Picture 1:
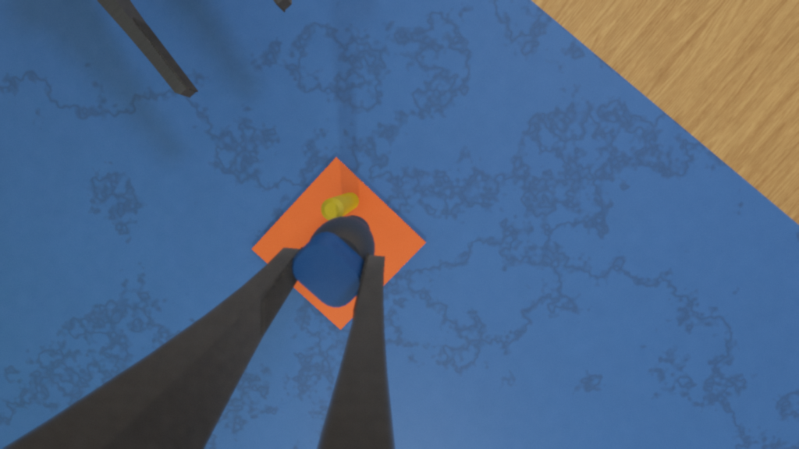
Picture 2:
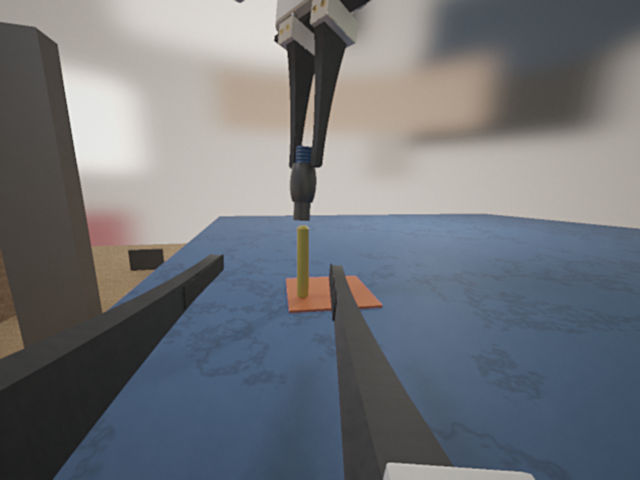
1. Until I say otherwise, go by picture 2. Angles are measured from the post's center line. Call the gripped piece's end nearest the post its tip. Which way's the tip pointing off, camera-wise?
Toward the camera.

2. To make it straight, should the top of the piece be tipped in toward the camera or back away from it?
It should be tipped 3 degrees in toward the camera.

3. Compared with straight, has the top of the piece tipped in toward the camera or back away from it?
It has tipped 3 degrees back away from the camera.

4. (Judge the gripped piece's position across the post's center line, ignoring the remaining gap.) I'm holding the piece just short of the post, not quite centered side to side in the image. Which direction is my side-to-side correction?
Rightward.

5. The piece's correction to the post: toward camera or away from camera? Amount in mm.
Toward camera, 13.9 mm.

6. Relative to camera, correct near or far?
Near

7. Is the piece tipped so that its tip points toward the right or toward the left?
Its tip points toward the left.

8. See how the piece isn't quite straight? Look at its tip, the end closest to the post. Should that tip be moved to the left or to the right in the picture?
Right
